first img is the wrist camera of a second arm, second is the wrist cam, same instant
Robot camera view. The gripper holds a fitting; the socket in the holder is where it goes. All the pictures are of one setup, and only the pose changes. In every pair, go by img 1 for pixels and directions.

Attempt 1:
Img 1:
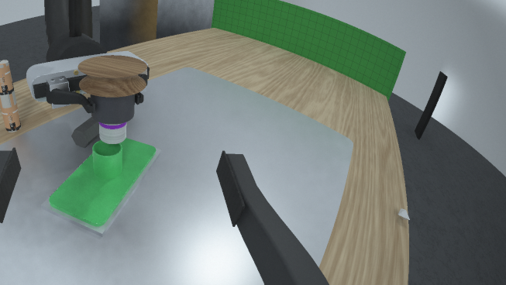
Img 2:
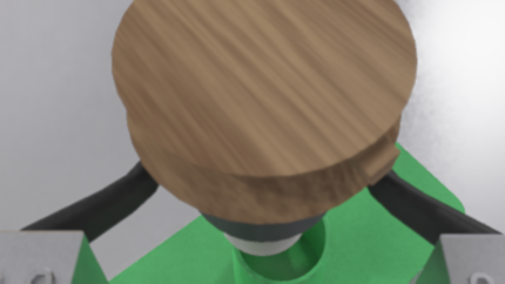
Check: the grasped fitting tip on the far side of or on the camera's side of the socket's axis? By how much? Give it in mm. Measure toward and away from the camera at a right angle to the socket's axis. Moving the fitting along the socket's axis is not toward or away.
0.9 mm to the far side
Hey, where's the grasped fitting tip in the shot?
(112, 136)
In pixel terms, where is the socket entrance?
(107, 147)
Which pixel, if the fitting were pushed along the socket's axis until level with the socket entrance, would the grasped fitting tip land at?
(112, 146)
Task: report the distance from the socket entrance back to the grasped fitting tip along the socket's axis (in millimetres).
11.2

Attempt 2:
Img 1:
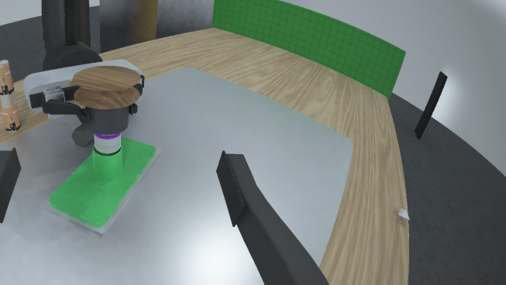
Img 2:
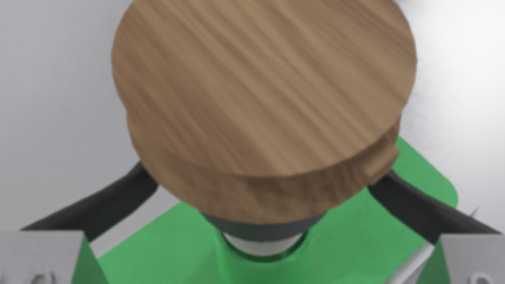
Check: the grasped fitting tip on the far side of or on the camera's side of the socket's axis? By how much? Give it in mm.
0.0 mm
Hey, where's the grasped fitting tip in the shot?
(107, 146)
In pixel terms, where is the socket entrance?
(107, 147)
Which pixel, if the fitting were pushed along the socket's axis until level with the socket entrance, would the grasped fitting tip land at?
(107, 147)
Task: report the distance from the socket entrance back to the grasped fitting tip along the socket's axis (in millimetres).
1.6

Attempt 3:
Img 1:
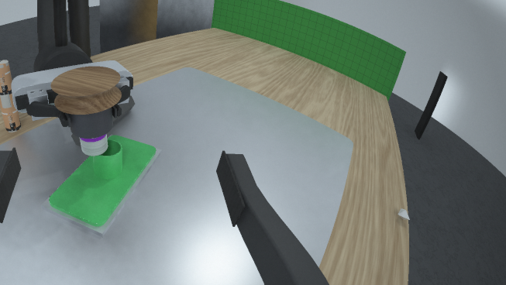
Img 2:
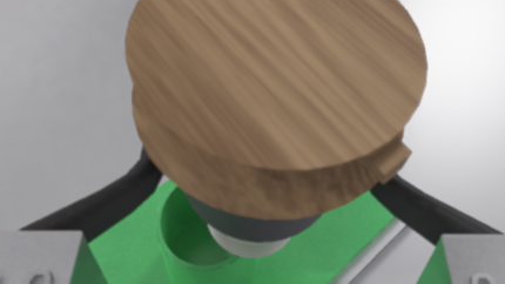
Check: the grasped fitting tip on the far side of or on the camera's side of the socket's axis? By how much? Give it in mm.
3.4 mm to the camera's side
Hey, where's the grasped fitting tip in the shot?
(94, 147)
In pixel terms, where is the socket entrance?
(107, 147)
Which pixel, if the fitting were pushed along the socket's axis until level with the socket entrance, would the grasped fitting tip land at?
(94, 150)
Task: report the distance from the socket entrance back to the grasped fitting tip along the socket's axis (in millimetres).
2.7
